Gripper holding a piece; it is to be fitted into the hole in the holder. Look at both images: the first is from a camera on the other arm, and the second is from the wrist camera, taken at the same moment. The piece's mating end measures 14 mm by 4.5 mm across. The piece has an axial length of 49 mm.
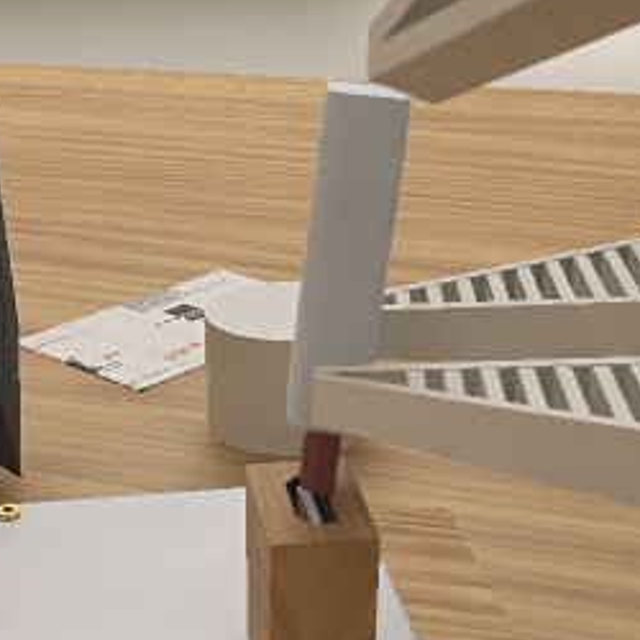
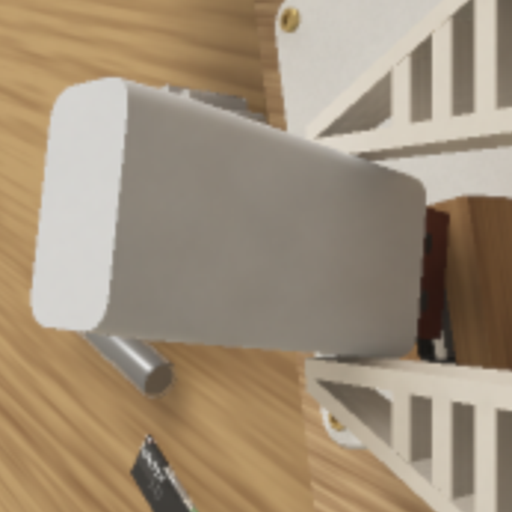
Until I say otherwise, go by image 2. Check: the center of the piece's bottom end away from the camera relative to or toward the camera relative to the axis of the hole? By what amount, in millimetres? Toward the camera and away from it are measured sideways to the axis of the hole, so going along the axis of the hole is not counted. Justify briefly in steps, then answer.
Image 2: leading end at x=428, y=276, hole at x=429, y=309
Image 1: leading end at x=315, y=478, hole at x=309, y=499
Let g be the gap along the axis, d the offset away from image 2's camera, and s the offset downward in image 2
s ≈ -3.8 mm
In image 2 it looks -0.2 mm out along the axis: 0.61 g + 0.79 d + 0.02 s = -0.2
In image 1 it looks 2.8 mm out along the axis: 0.89 g - 0.03 d - 0.45 s = 2.8
Solving: g = 1.2 mm, d = -1.1 mm
=> toward, 1.1 mm
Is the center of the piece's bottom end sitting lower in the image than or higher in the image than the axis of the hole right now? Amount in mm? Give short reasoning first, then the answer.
Leading end at x=428, y=276, hole at x=429, y=309
Gap along the axis ≈ 1.2 mm
Pushed straight in, it lands at x=435, y=276
Its miss has a component of 33.5 px up in the image
Scale that way ≈ 8.84 px/mm
Offset = 33.5 / 8.84 = 3.8 mm
=> higher, 3.8 mm
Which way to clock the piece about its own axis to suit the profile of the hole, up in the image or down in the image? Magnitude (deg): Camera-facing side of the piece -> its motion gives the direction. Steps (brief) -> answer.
Across its leading end, its midline runs from x=424, y=338 to x=433, y=214
Matched to the hole, that would run from x=433, y=338 to x=423, y=215
So it's rolled about 10° down in the image
=> up, 10°
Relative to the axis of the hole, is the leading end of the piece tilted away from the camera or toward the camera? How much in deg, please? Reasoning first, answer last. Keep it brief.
If it were straight, the piece would be seen about 38° from end-on
It's seen about 32° from end-on
Its rear end leans 38 - 32 = 6° toward the camera, so its leading end points away from the camera
=> away, 6°
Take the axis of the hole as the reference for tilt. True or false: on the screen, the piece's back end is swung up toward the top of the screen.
True
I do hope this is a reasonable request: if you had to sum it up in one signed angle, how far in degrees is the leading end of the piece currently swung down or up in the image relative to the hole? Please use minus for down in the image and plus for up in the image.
-7°
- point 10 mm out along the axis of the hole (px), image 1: x=310, y=429
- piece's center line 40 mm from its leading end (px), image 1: x=357, y=165
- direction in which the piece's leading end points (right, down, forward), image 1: [-0.09, 0.89, 0.45]
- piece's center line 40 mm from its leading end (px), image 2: x=164, y=221
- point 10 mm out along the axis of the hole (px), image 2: x=371, y=313
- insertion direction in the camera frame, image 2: [0.79, 0.00, 0.61]
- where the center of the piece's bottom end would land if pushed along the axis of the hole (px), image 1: x=315, y=486
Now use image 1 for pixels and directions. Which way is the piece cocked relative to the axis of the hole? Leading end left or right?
left
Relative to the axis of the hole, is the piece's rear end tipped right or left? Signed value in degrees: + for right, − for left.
6
